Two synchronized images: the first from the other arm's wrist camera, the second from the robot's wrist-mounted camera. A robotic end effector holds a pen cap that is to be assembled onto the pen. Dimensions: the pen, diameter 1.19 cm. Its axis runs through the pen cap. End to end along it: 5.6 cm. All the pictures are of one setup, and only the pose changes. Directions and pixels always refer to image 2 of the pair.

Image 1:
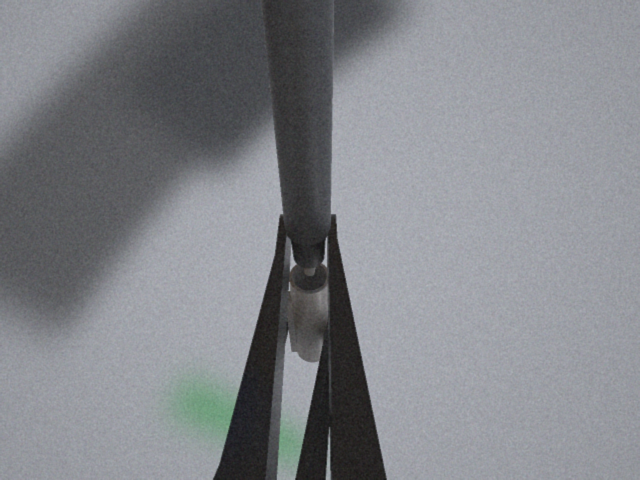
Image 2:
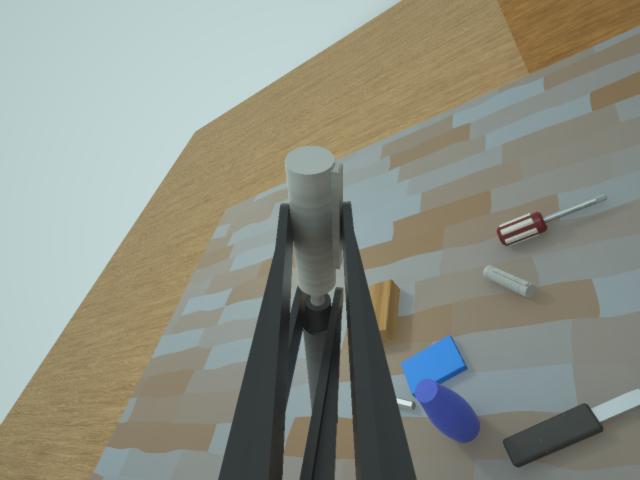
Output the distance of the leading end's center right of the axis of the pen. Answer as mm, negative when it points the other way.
0
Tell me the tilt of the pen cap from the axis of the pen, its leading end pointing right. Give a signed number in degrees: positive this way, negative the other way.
0.0
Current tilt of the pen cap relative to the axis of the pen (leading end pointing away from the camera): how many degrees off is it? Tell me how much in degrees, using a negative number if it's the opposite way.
0.1
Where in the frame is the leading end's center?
(316, 280)
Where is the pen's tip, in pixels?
(316, 285)

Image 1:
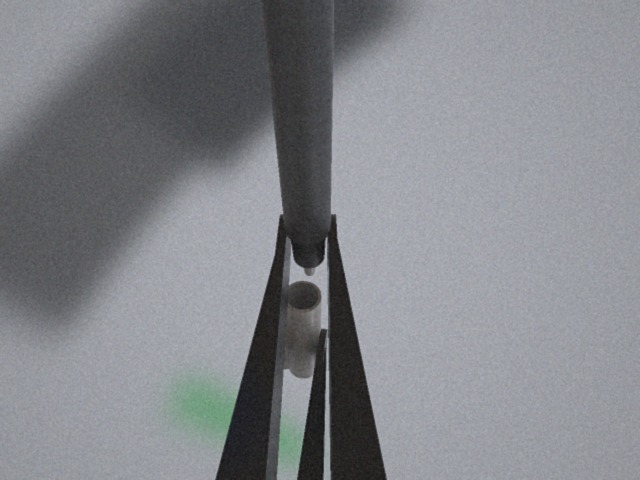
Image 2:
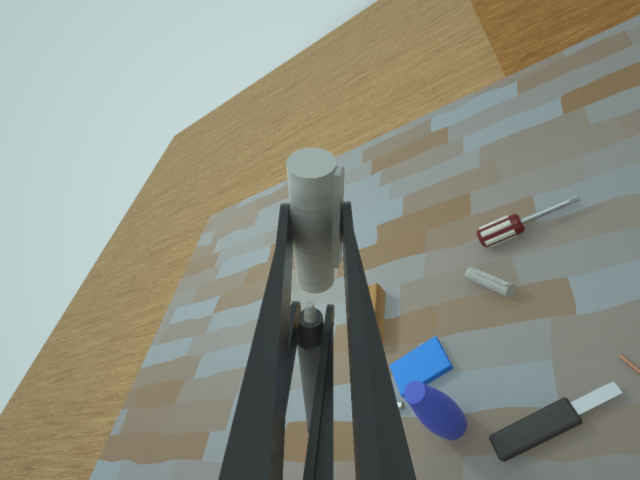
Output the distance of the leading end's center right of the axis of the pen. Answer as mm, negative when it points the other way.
3
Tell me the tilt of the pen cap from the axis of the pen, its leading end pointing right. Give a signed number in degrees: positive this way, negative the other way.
-0.9
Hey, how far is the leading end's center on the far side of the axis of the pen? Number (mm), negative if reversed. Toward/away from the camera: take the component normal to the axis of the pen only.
0
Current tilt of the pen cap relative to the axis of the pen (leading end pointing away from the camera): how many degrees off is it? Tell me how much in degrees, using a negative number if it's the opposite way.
2.7
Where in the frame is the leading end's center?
(315, 278)
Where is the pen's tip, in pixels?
(309, 304)

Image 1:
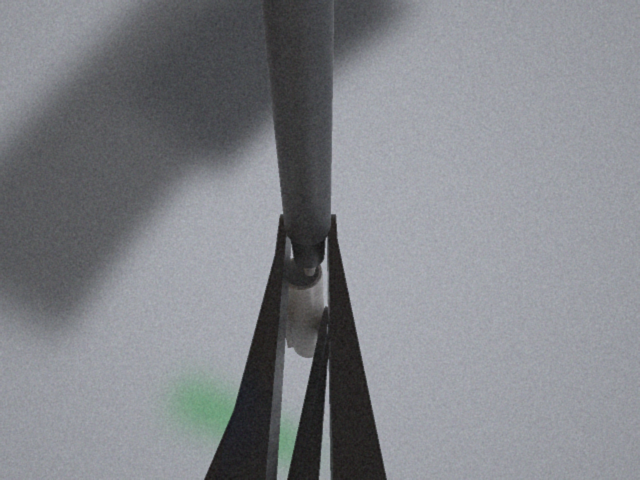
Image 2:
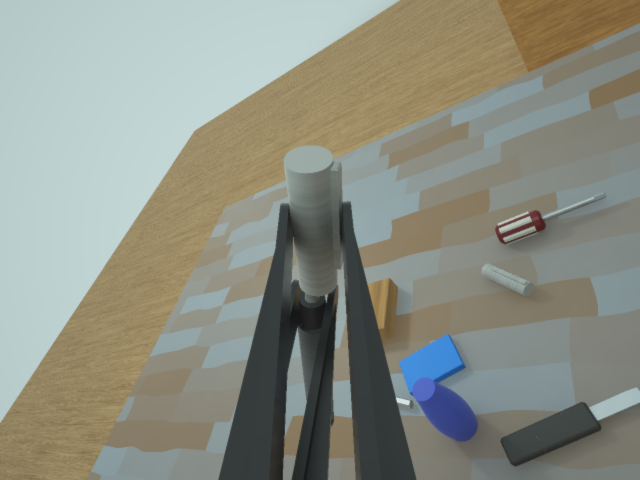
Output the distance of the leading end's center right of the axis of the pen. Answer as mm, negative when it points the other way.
3
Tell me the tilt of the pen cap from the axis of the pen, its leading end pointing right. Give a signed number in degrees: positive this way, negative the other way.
1.0
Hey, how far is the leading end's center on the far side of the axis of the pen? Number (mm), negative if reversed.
0
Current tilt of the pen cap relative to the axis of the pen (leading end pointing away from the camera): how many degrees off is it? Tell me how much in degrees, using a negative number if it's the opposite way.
-1.0
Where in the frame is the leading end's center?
(318, 281)
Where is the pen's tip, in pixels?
(311, 282)
